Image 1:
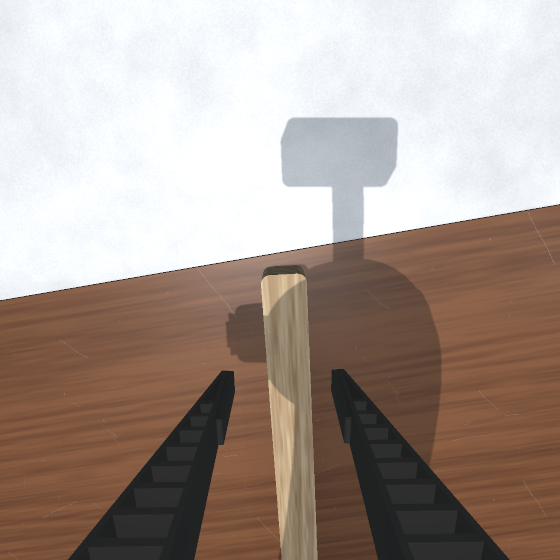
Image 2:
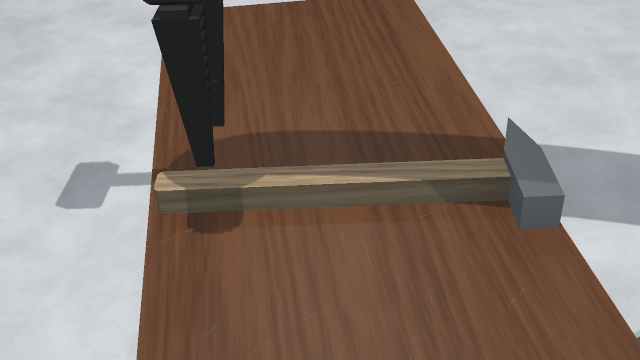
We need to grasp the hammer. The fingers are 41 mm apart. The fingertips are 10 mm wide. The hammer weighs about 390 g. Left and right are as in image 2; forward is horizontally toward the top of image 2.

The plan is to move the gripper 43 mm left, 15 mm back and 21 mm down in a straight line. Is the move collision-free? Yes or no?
Yes
